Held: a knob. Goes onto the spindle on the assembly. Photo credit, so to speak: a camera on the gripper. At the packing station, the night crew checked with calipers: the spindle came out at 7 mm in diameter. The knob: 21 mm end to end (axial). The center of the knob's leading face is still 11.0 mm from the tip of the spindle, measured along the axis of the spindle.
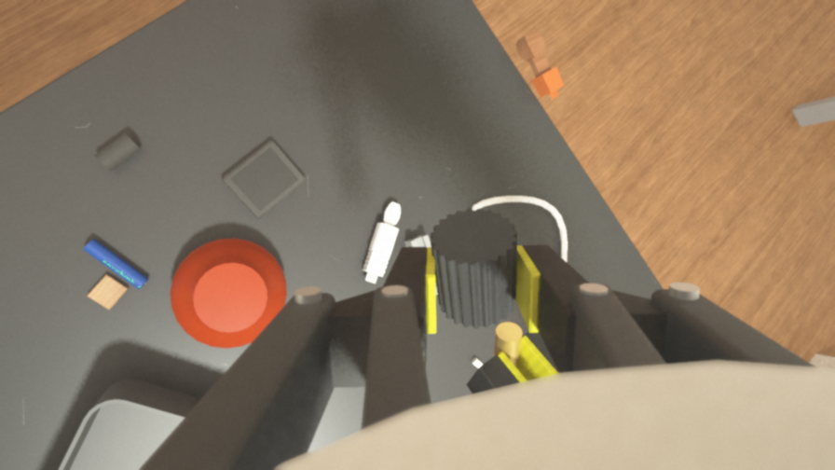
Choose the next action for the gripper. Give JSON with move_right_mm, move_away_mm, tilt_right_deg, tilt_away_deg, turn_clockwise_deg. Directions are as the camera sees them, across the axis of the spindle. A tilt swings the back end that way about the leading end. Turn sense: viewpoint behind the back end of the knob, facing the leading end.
{"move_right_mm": 9.0, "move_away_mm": -0.1, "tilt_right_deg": 4, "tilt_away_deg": 4, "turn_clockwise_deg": 0}
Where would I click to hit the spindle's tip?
[509, 331]
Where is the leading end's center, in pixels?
[477, 297]
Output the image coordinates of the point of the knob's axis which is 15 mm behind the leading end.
[474, 255]
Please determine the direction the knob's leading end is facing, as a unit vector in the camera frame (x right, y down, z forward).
[0.12, 0.76, 0.64]
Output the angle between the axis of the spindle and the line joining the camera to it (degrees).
43
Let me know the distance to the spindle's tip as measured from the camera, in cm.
13.6 cm
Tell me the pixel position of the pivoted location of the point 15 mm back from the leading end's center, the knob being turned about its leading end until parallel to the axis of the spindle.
[479, 252]
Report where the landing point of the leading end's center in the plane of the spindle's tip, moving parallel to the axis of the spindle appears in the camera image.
[475, 327]
